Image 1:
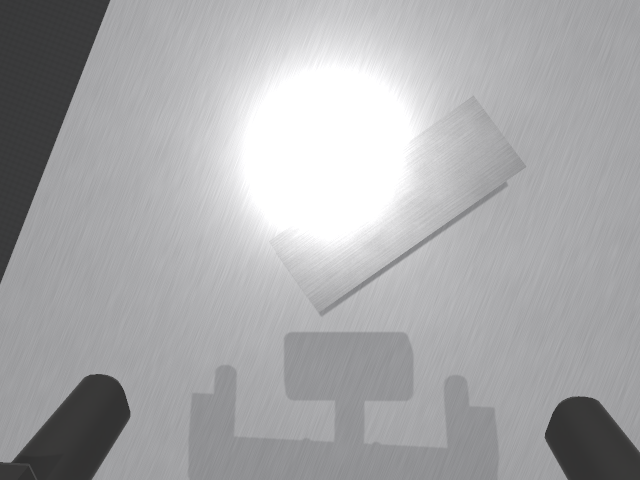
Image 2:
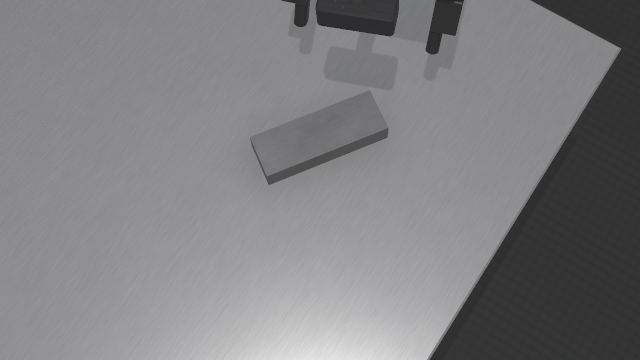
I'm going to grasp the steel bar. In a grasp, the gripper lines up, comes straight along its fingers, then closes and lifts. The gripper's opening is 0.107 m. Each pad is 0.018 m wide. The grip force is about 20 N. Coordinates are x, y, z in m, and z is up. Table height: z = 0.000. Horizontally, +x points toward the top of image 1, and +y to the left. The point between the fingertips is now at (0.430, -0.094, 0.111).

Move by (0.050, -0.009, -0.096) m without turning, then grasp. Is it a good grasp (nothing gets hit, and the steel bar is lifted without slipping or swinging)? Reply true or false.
false
